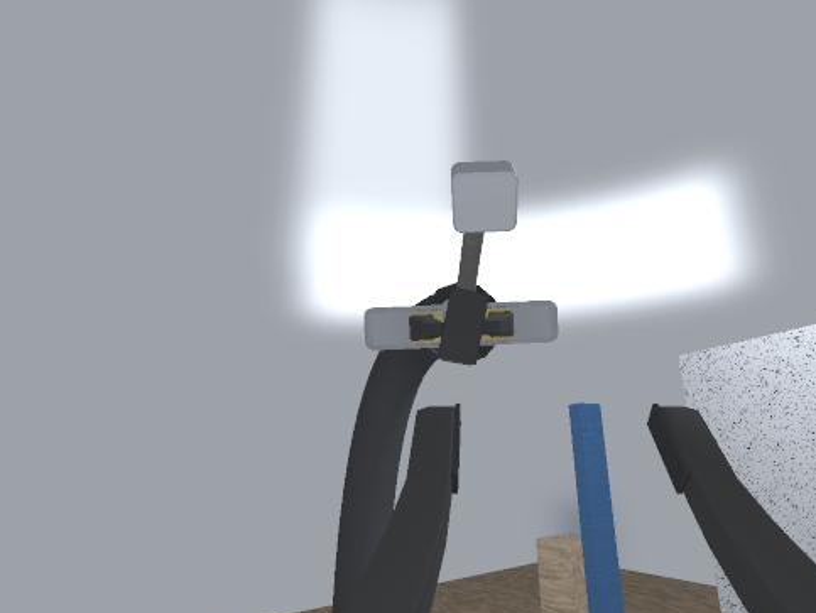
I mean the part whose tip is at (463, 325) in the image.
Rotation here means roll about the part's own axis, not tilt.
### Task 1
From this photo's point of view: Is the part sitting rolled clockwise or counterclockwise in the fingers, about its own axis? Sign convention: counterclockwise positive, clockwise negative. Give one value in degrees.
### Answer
-14
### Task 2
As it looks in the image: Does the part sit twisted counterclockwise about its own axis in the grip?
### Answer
no
